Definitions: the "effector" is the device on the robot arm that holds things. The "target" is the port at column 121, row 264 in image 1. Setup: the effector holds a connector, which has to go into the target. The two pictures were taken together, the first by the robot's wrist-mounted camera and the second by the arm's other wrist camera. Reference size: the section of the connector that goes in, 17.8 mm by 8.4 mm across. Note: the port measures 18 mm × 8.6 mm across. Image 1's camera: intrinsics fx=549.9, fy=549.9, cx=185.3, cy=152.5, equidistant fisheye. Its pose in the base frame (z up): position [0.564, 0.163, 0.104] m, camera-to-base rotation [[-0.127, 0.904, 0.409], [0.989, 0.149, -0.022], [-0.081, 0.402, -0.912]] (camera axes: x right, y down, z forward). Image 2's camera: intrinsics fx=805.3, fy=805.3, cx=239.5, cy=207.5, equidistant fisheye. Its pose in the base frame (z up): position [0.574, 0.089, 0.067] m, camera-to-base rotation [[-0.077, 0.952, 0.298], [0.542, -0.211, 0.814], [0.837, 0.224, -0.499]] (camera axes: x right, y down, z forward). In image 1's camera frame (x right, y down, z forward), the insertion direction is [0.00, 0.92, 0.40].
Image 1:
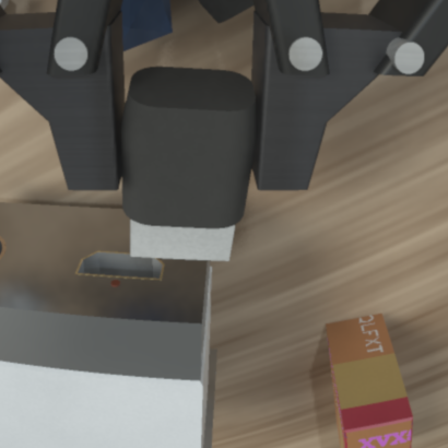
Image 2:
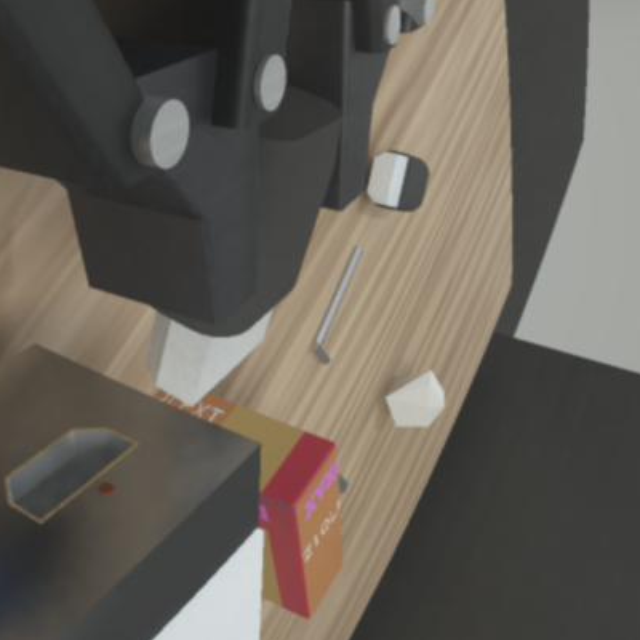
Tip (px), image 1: [180, 243]
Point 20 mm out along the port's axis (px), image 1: [115, 184]
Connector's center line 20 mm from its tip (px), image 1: [186, 158]
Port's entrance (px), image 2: [65, 467]
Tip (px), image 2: [200, 357]
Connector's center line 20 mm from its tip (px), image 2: [239, 217]
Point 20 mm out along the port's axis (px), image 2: [46, 338]
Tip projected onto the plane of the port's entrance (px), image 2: [202, 444]
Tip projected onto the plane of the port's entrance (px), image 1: [180, 302]
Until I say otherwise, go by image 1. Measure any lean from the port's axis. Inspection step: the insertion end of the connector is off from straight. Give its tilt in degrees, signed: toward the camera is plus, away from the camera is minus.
-14°
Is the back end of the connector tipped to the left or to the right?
right
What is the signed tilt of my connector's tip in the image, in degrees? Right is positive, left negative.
-2°
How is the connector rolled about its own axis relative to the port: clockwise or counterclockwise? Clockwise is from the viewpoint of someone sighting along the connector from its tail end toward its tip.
Counterclockwise
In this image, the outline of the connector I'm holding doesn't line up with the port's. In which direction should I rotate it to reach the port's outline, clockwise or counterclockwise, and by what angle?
Clockwise, 5°.
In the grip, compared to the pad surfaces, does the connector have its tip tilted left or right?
Left
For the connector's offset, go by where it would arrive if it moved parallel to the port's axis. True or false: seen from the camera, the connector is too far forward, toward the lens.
True
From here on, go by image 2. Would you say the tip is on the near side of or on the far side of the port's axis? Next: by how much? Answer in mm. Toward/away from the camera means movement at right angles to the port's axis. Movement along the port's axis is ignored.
Far side, 2.4 mm
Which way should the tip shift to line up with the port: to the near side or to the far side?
Near side
